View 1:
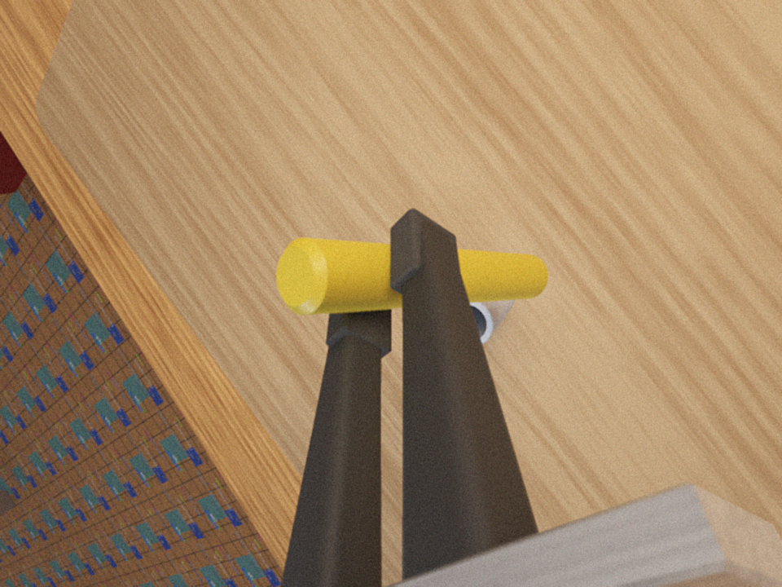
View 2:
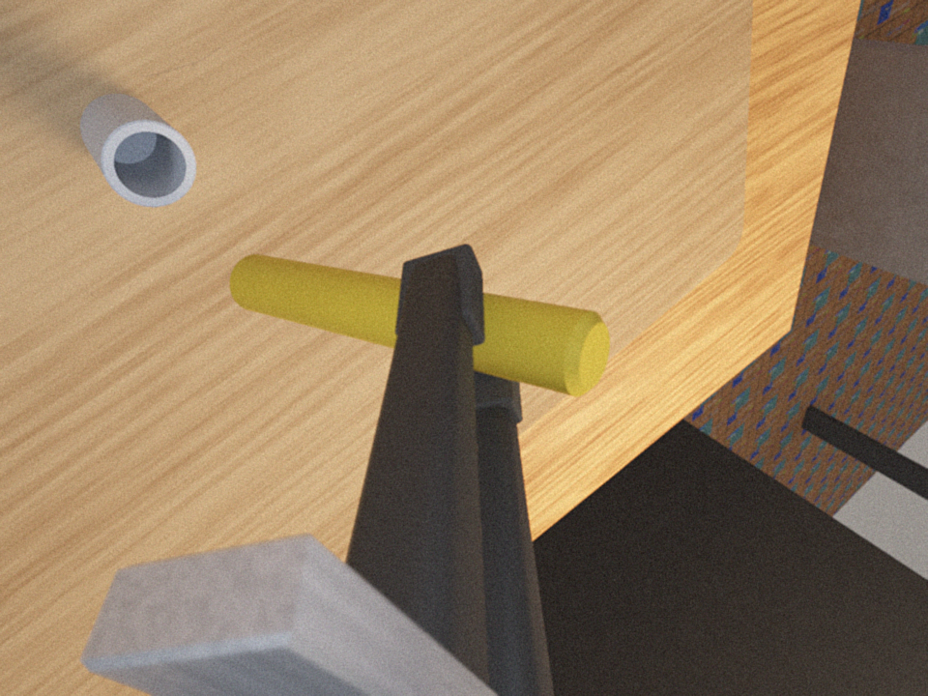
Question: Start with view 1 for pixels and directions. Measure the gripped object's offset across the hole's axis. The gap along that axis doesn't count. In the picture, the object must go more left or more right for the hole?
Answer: More left
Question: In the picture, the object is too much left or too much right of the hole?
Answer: Too much right
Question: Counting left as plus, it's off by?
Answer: -21.3 mm
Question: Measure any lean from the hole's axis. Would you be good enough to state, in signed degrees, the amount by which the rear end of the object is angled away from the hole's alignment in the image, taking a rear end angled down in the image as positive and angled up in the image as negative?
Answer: -13.2°
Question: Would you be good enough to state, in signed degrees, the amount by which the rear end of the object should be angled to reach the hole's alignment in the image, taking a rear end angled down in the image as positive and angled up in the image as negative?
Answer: +13.2°
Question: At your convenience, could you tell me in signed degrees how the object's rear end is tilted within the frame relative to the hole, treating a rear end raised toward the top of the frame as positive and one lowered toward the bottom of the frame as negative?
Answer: +13.2°
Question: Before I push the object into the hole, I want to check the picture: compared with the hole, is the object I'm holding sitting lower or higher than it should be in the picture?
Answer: higher
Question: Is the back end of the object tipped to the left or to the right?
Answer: left
